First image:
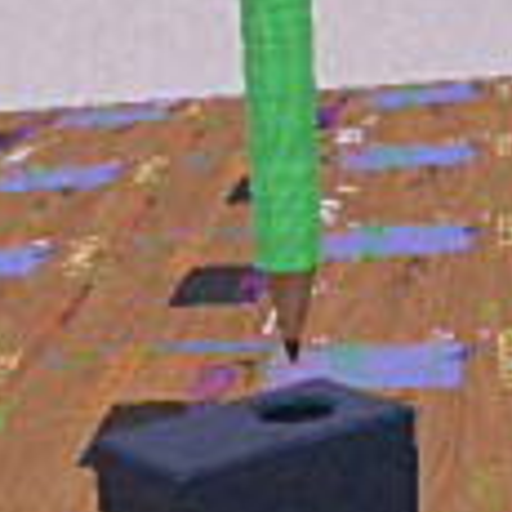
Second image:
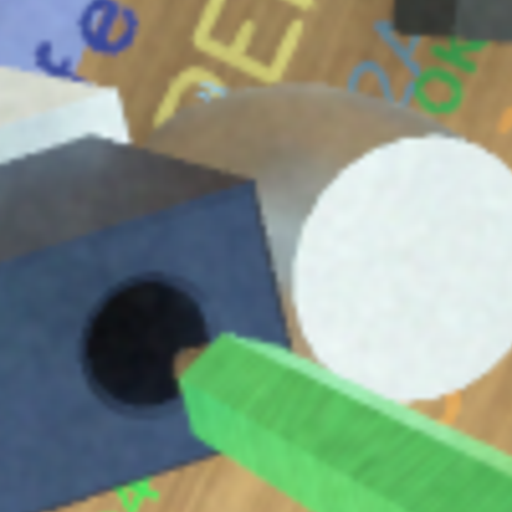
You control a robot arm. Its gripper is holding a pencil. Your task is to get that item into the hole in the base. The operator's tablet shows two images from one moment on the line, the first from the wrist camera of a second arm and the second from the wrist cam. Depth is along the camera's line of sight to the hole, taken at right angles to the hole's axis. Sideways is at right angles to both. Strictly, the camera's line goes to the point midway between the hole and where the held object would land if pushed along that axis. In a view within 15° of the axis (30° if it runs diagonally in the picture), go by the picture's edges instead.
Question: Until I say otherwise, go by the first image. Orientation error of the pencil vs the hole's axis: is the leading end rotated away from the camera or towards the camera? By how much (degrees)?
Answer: 0°
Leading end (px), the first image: [293, 361]
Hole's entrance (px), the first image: [295, 408]
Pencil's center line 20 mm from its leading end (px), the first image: [287, 231]
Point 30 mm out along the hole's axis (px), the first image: [285, 215]
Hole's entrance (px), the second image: [151, 346]
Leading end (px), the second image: [178, 358]
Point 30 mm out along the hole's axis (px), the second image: [262, 410]
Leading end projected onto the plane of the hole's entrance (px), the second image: [153, 344]
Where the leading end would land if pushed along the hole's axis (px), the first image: [295, 407]
